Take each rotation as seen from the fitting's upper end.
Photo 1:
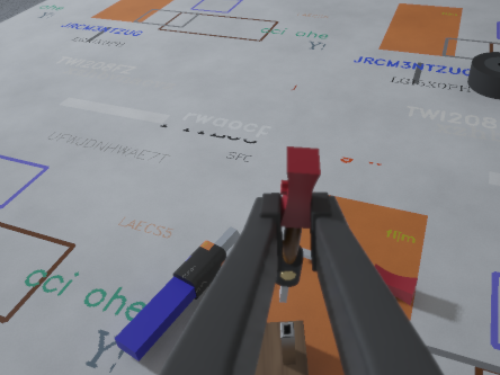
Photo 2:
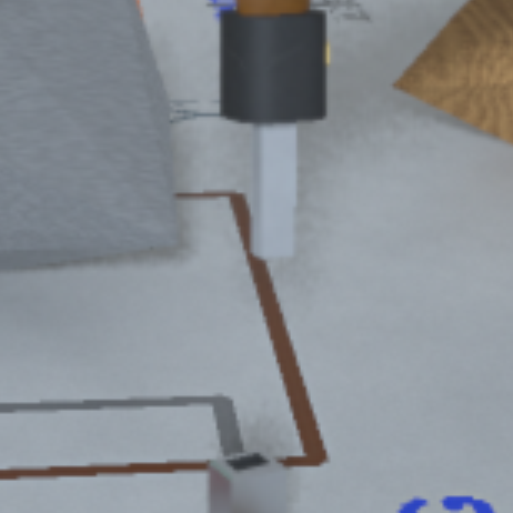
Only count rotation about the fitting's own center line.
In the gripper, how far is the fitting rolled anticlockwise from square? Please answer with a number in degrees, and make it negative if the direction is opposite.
0
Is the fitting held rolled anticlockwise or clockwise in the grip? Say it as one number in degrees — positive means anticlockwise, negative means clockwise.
0
